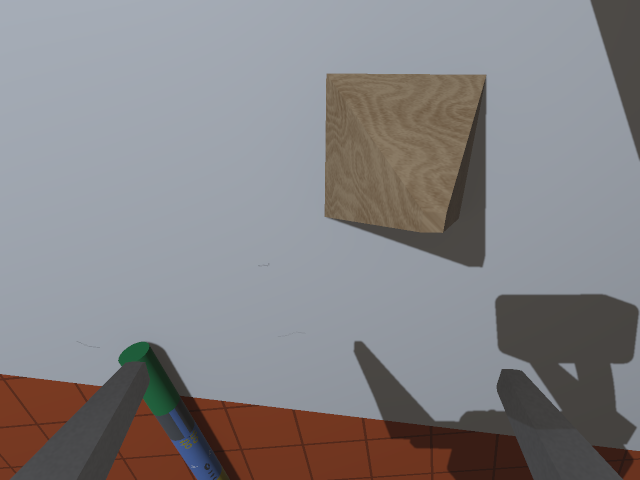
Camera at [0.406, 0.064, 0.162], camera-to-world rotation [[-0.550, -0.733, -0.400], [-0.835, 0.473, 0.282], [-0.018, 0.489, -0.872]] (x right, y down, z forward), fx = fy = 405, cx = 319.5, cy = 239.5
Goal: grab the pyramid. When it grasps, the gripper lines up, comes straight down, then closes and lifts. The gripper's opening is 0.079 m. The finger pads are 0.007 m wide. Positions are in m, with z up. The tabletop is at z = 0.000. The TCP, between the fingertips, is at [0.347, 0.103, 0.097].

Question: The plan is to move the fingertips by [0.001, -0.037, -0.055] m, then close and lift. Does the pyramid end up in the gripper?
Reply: Yes.

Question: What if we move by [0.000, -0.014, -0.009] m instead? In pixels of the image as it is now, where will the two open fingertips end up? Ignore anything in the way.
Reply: [203, 319] and [540, 325]

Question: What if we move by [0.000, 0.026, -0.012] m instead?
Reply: [95, 374] and [389, 380]

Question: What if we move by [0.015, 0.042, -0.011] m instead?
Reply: [8, 362] and [308, 368]

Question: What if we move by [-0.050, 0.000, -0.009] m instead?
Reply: [282, 448] and [551, 454]
